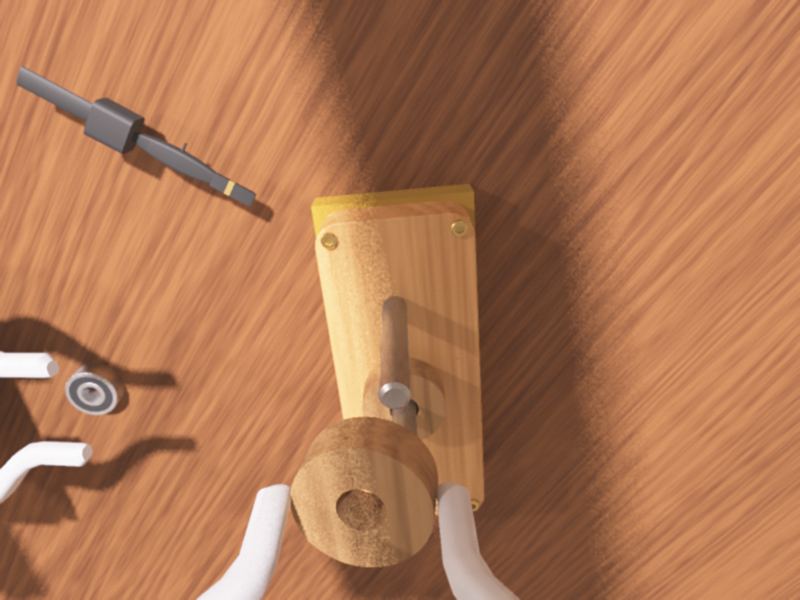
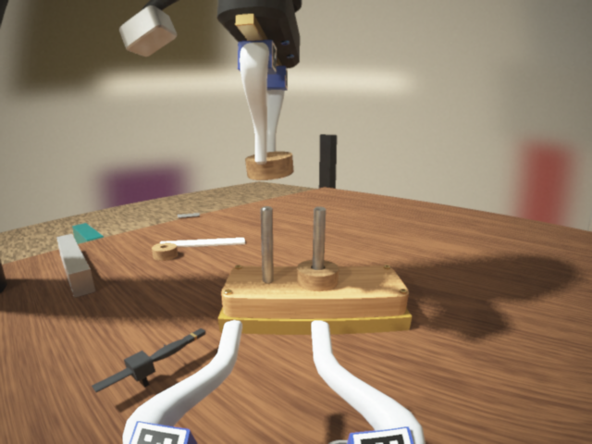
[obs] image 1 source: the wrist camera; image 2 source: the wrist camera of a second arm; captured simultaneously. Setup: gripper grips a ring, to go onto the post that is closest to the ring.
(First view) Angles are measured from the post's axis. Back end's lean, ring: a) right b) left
b
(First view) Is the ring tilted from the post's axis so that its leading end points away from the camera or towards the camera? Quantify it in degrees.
away, 4°
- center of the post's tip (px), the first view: [394, 398]
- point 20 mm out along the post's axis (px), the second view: [266, 179]
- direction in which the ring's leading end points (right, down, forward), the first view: [0.14, -0.35, 0.93]
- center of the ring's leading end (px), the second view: [270, 173]
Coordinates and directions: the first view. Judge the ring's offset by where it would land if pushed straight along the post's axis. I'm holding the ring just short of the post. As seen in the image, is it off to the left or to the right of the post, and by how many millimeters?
To the left, 5.3 mm
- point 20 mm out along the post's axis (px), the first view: [394, 446]
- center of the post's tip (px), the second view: [266, 207]
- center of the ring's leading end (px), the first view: [371, 473]
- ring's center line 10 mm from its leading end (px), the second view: [269, 159]
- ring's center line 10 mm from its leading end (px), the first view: [363, 502]
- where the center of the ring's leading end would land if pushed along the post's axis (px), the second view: [270, 209]
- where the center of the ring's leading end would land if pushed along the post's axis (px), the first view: [374, 410]
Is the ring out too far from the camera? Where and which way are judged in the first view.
Yes
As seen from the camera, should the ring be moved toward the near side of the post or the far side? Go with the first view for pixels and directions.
near
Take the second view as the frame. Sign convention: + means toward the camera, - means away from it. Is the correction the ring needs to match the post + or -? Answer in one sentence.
The correction is -.
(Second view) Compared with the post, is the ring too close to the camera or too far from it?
Too close
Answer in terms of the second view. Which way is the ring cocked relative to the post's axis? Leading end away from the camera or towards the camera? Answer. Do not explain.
away
